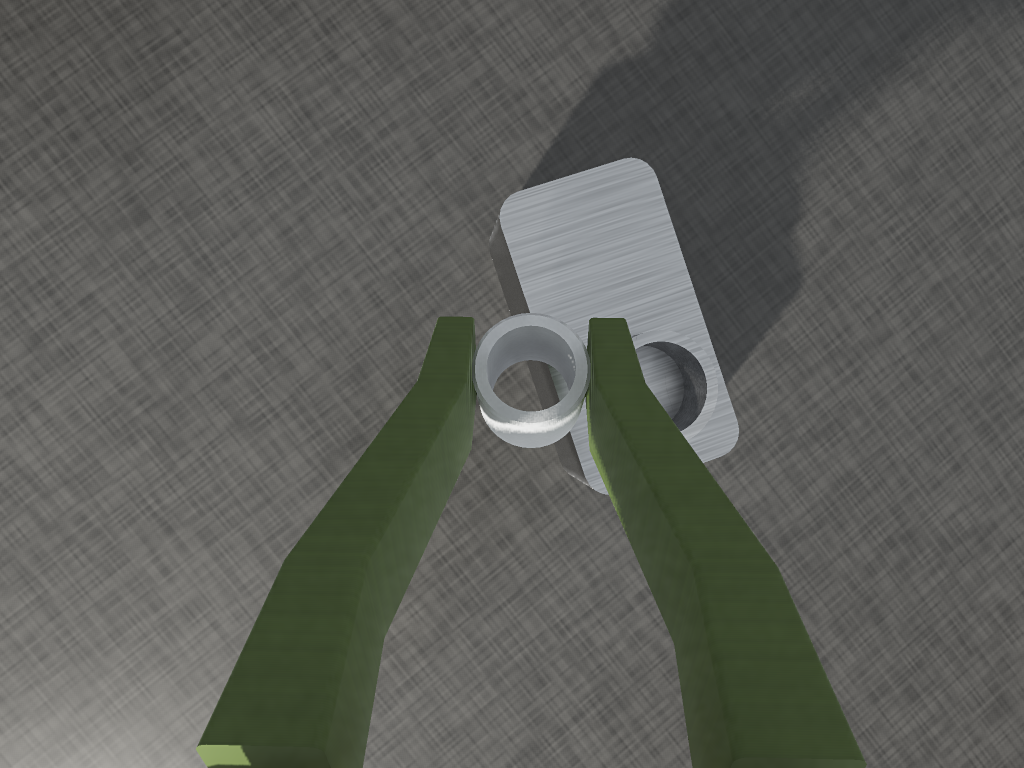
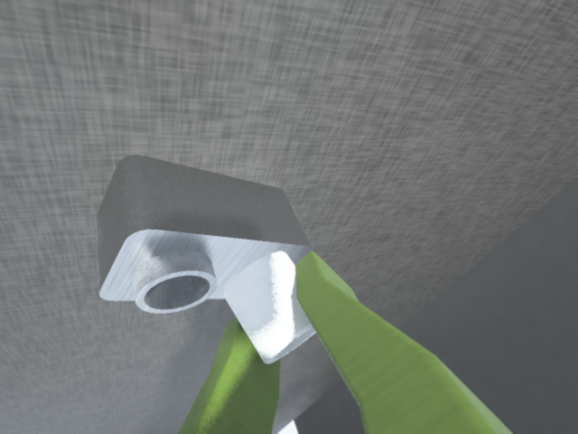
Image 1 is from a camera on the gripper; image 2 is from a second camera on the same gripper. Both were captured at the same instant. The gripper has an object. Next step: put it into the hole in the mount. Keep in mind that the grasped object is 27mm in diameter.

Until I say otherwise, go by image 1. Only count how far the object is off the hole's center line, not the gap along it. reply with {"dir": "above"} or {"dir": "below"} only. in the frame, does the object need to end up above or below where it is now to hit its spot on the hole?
{"dir": "above"}
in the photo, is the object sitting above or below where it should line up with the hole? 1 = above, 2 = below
2
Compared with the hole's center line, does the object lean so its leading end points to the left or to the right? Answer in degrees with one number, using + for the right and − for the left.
7
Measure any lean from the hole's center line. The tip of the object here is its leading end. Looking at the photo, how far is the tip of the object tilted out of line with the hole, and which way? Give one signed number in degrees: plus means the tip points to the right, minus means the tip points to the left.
7°
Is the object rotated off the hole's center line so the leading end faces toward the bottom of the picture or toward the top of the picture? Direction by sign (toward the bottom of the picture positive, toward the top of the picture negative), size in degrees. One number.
14
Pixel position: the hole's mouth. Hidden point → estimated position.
(661, 388)
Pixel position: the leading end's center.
(530, 397)
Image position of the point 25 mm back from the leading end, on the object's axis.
(531, 370)
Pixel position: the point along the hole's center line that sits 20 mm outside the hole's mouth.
(685, 388)
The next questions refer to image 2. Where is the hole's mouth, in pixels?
(178, 293)
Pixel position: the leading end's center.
(256, 275)
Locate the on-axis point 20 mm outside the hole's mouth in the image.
(186, 337)
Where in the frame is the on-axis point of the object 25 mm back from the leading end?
(295, 334)
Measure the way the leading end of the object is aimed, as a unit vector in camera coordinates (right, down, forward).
[-0.56, -0.73, 0.39]
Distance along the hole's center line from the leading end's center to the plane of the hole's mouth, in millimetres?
16.8 mm
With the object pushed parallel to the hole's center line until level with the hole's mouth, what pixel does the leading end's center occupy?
(243, 239)
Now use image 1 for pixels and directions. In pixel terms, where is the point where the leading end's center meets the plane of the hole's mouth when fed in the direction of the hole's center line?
(523, 396)
